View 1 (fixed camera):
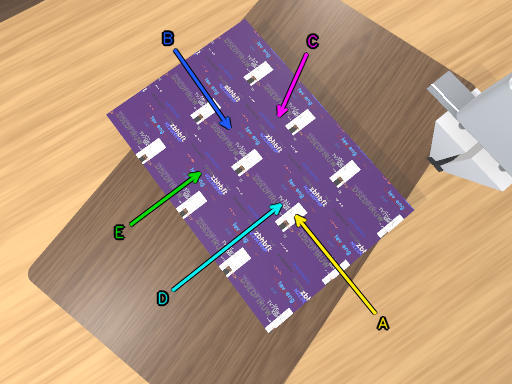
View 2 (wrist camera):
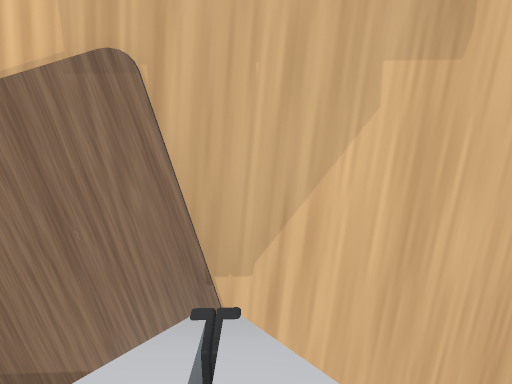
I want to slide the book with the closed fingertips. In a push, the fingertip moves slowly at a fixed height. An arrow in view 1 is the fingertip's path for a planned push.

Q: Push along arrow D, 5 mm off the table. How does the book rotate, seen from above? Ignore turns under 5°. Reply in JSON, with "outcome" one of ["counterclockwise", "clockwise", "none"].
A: {"outcome": "counterclockwise"}
